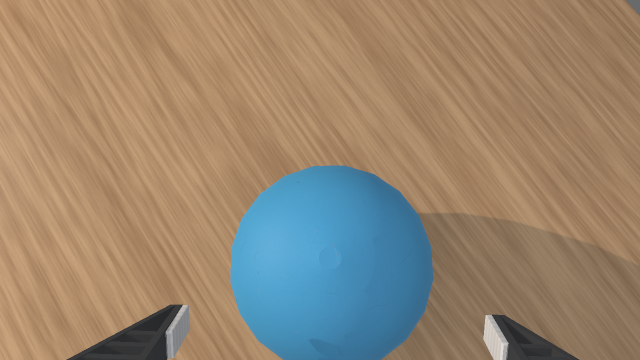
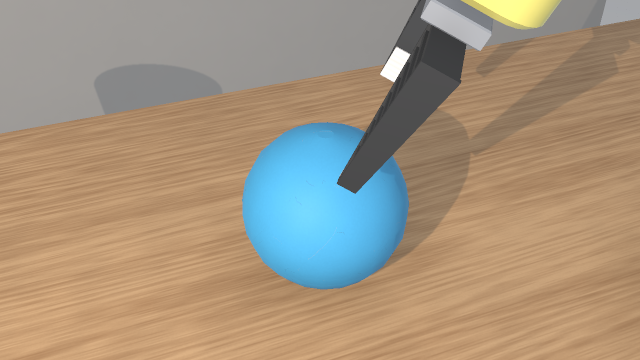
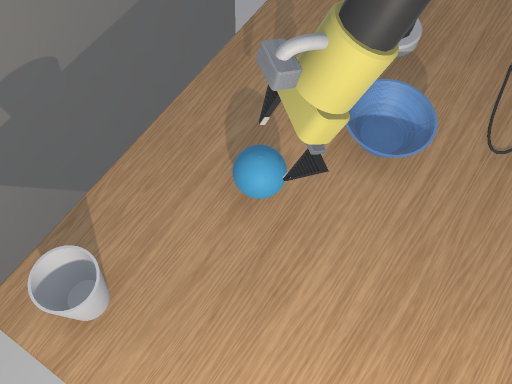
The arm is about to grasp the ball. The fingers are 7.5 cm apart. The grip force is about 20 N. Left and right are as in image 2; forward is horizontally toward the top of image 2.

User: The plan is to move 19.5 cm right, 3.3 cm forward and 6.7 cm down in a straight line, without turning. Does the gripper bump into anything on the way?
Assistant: Yes
